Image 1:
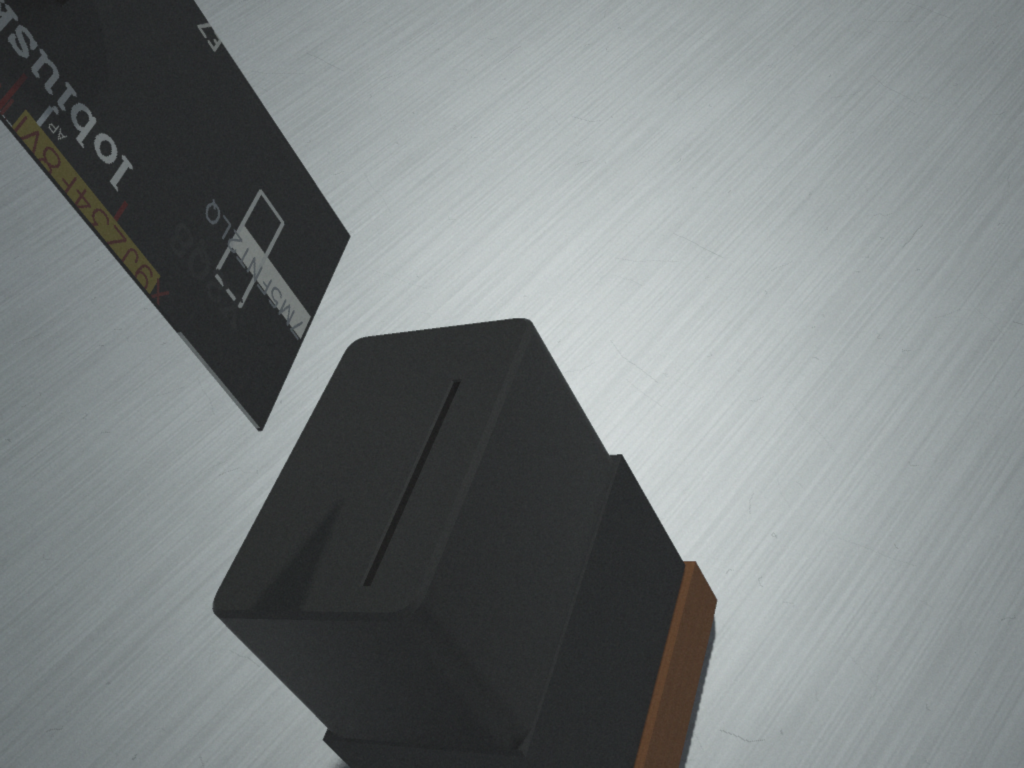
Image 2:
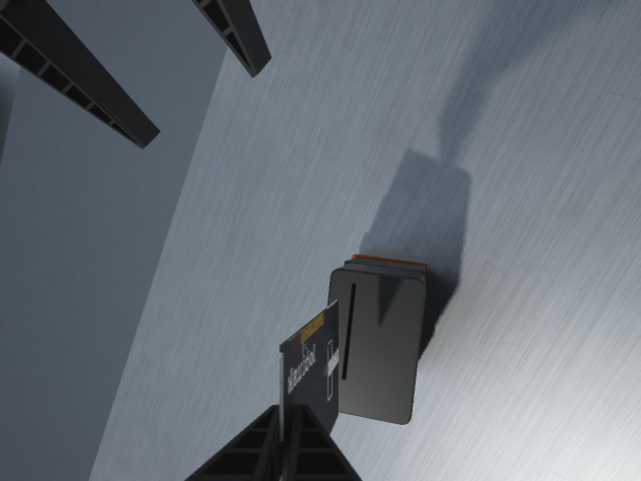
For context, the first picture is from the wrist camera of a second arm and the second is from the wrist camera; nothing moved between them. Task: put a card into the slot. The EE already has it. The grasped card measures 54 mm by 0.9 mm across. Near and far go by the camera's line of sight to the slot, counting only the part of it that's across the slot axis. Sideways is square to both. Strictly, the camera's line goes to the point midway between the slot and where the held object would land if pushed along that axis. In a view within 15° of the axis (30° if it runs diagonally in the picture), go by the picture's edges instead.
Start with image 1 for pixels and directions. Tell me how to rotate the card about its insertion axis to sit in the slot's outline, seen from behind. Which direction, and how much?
Clockwise, 6 degrees
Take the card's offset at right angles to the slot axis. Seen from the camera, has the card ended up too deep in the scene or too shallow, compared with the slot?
Too deep
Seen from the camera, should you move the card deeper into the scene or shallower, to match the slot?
Shallower
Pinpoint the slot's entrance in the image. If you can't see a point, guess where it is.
(413, 476)
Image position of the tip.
(308, 327)
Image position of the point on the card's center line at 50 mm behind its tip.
(153, 116)
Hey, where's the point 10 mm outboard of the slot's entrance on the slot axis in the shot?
(390, 445)
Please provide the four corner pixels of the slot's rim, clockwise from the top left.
(452, 382), (459, 382), (370, 582), (362, 582)
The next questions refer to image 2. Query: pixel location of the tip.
(337, 356)
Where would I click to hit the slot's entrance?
(348, 331)
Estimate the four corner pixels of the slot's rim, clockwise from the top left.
(352, 284), (355, 284), (345, 378), (342, 378)
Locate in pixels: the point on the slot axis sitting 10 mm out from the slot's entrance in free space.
(346, 335)
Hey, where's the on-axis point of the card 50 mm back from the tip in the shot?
(312, 396)
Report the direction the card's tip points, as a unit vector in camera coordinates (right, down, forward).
[0.22, -0.01, 0.98]
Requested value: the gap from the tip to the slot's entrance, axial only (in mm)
42.1 mm
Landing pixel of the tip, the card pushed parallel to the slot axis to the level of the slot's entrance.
(351, 336)
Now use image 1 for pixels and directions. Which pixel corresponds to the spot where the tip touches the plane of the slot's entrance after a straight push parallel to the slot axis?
(411, 467)
